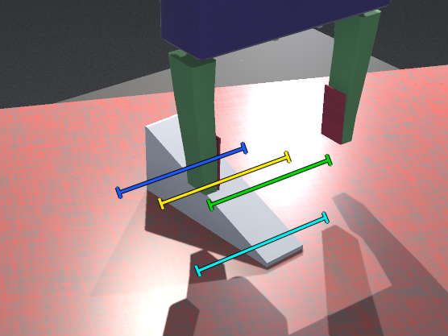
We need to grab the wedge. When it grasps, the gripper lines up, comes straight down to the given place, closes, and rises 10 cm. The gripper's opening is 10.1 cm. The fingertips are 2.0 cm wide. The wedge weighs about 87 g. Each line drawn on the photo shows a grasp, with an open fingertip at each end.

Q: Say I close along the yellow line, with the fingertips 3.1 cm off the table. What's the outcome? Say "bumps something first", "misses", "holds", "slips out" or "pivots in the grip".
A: misses
